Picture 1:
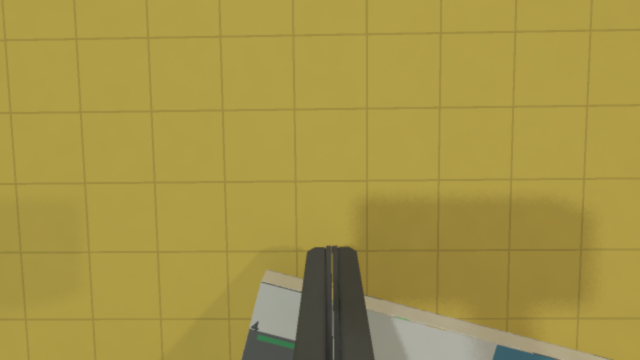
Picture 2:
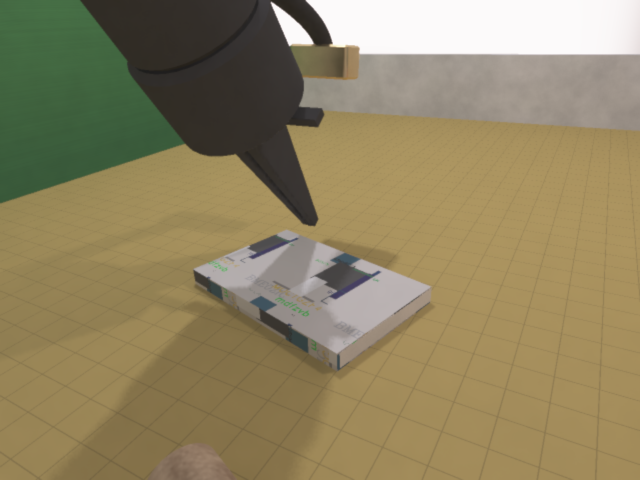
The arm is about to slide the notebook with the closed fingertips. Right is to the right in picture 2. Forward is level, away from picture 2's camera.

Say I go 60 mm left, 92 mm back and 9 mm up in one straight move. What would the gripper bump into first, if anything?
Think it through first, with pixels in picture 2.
Path of the gripper's tip: (311, 222) to (209, 271)
Height above the table: 18 mm to 26 mm
Nothing is in the way.
Answer: Nothing
